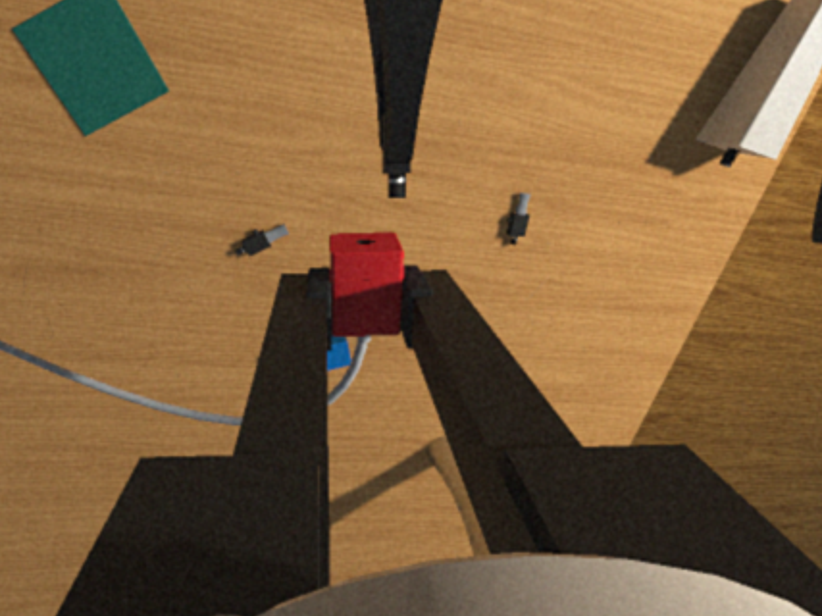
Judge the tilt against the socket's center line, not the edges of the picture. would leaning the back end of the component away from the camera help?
no
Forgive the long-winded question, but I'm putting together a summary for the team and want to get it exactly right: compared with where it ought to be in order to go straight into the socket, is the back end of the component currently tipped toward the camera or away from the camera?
Away
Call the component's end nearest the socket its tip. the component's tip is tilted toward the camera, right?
yes
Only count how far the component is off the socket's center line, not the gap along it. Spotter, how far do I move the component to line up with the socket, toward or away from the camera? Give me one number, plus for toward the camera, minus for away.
+4.3 mm
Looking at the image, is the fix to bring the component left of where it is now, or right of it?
The fix is to bring it left.
